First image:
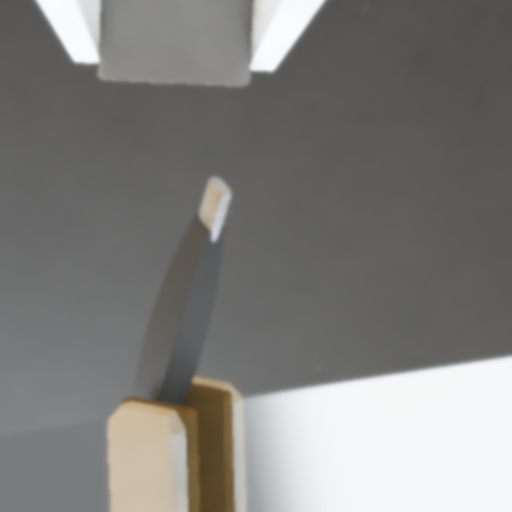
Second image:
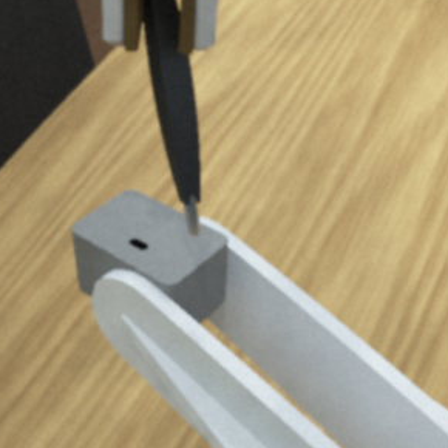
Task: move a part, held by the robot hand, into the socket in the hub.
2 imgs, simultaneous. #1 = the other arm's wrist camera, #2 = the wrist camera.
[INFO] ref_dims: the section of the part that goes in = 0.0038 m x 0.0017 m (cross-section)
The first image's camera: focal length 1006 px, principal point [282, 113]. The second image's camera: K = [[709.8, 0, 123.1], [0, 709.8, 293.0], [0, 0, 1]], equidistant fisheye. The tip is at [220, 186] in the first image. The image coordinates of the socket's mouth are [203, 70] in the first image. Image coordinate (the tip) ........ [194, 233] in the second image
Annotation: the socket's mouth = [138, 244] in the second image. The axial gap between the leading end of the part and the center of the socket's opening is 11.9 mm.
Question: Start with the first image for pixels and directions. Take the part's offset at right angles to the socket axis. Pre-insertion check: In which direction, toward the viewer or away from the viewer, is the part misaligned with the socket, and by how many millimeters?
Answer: Toward the viewer, 15.2 mm
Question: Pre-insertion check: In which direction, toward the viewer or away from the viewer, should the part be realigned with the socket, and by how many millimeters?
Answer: Away from the viewer, 15.2 mm
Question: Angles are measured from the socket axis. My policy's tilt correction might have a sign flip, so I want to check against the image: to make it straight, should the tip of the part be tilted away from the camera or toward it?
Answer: The tip should be tilted away from the camera.
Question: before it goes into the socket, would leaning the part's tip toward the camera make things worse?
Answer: yes
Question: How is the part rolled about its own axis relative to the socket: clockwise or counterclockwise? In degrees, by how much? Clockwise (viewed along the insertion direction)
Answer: clockwise, 29°
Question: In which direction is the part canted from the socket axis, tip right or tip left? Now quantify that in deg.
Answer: right, 11°
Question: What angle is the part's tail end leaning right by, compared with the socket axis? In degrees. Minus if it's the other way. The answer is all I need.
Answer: -11
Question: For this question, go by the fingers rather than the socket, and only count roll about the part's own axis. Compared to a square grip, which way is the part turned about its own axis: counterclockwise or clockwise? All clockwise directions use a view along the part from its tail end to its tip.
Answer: counterclockwise
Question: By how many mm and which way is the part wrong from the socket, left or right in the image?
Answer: 2.8 mm right
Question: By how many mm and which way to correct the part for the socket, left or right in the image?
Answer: 2.8 mm left
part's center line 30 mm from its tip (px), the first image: [166, 367]
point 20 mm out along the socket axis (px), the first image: [197, 215]
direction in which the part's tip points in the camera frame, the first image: [0.27, -0.85, -0.46]
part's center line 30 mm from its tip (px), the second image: [167, 54]
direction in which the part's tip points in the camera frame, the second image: [0.17, 0.92, 0.37]
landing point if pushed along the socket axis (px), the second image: [193, 285]
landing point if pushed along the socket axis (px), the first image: [225, 88]
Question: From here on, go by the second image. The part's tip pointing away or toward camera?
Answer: toward
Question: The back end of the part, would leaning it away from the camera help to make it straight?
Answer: No
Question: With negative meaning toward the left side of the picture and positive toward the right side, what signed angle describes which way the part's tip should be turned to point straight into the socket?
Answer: -7°
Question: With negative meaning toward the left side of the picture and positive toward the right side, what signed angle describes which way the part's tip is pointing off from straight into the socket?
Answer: +7°
